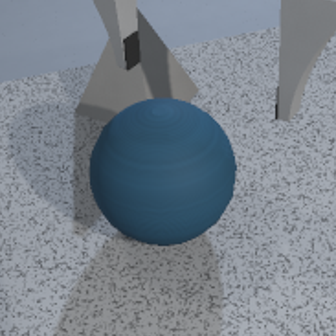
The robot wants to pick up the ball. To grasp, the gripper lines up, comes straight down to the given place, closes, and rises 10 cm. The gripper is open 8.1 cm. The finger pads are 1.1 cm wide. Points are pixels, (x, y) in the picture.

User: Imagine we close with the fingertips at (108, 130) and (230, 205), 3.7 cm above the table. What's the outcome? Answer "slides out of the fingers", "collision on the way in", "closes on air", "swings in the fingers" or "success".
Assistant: success
